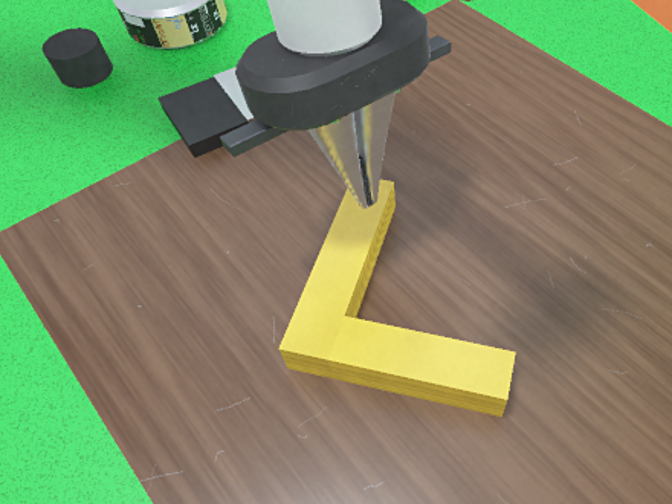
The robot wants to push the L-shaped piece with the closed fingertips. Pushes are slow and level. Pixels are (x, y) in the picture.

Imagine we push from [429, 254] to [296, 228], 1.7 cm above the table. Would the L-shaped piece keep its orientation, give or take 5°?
No.
